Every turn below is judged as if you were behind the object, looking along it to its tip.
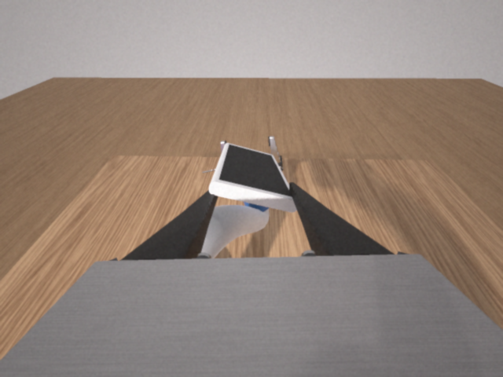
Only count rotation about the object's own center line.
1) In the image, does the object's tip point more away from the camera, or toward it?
Away
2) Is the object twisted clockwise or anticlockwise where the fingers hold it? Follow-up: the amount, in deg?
17 degrees clockwise
